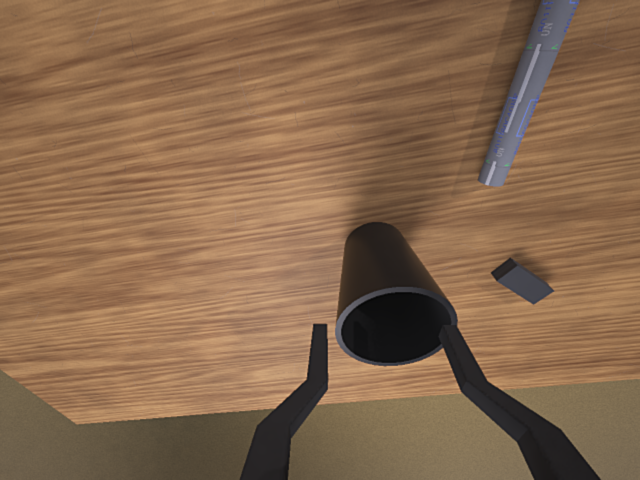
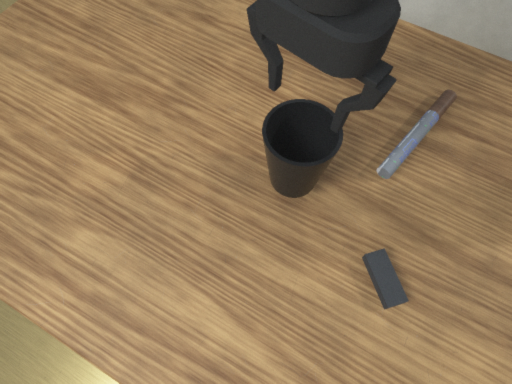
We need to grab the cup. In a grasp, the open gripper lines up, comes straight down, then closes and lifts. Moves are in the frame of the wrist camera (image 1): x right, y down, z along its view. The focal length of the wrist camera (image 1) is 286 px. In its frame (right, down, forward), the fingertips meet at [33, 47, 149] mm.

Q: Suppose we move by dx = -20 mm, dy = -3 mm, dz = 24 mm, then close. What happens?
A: It's held firmly, and lifts cleanly.
